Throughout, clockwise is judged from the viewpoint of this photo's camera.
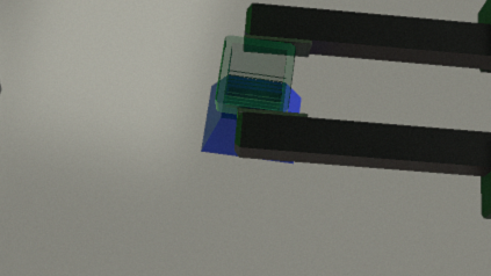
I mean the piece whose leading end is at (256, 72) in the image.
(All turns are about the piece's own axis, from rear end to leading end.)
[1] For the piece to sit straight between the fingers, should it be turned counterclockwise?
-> Yes
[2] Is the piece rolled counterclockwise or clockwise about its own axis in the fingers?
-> Clockwise
